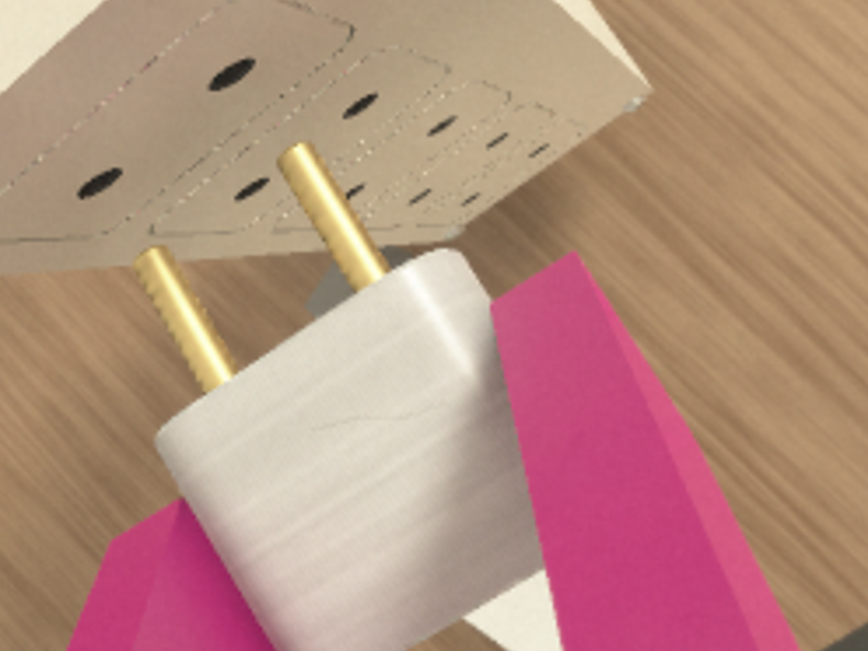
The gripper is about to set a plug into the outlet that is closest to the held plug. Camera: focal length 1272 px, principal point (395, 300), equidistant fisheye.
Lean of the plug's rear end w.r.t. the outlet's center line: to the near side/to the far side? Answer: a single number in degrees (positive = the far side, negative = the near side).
-3

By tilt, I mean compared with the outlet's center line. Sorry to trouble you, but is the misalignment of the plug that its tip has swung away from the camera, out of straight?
Yes

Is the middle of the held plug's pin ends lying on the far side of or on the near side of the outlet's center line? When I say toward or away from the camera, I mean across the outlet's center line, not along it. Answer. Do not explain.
Far side

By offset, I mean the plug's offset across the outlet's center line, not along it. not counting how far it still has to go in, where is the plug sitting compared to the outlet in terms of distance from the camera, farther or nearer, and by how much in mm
farther, 1.7 mm

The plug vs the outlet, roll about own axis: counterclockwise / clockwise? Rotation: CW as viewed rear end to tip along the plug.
Clockwise

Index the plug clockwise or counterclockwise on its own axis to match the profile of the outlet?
Counterclockwise

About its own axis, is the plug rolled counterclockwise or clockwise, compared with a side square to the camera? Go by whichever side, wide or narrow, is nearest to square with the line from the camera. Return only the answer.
Counterclockwise

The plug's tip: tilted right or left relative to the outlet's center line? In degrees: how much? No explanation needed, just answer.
Right, 1°

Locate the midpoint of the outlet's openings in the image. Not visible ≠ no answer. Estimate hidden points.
(163, 130)

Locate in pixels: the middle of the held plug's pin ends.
(218, 202)

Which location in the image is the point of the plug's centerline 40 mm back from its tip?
(420, 536)

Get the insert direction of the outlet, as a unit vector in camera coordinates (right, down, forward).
[-0.54, -0.83, 0.12]

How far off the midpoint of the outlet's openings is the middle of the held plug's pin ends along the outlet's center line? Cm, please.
0.94 cm

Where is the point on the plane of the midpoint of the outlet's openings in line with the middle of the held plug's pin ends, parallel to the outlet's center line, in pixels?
(173, 130)

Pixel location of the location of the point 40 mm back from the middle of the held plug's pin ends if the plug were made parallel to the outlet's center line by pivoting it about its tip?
(428, 530)

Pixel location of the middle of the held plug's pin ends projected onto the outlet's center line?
(209, 203)
